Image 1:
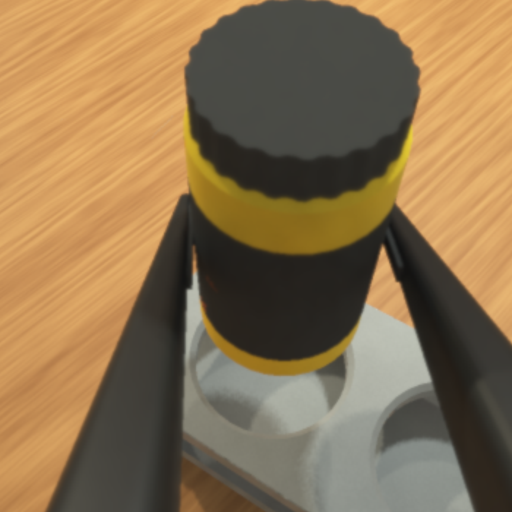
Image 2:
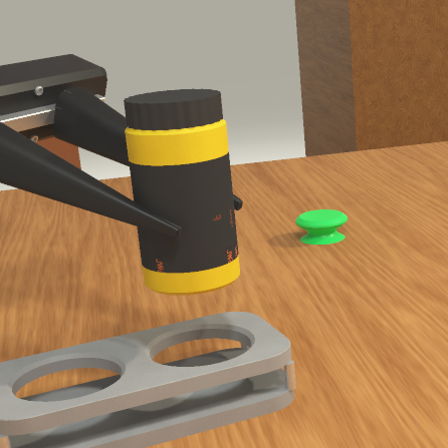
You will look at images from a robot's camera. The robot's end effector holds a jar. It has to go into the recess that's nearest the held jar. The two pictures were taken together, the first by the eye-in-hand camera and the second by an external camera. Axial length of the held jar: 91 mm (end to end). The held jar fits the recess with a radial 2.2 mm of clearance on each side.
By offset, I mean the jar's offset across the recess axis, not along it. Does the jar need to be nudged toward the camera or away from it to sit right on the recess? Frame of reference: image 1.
Toward it
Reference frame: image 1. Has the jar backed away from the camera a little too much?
Yes
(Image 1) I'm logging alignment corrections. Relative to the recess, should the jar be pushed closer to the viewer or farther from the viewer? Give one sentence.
It should be pushed closer to the viewer.
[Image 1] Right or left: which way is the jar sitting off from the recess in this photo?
right
